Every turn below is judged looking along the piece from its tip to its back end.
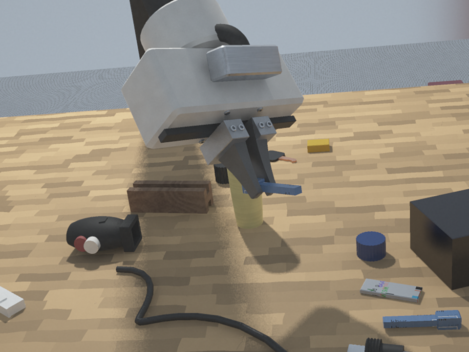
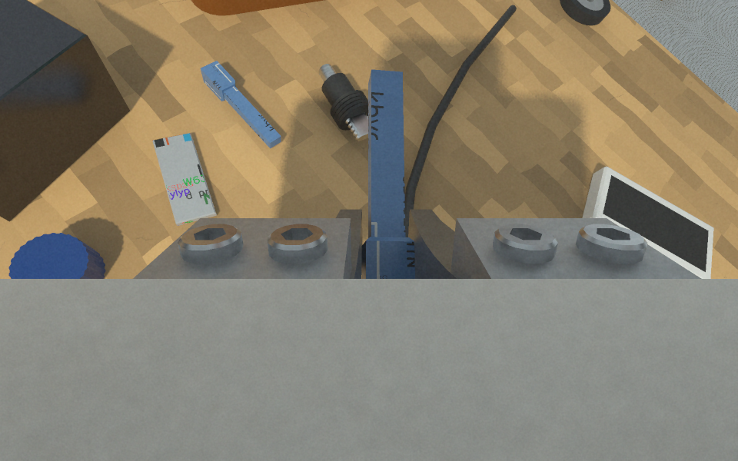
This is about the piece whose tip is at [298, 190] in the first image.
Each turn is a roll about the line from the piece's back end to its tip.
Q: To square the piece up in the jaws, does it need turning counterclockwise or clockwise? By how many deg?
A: Clockwise, 7°
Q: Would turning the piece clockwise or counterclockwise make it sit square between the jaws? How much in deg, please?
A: Clockwise, 7°
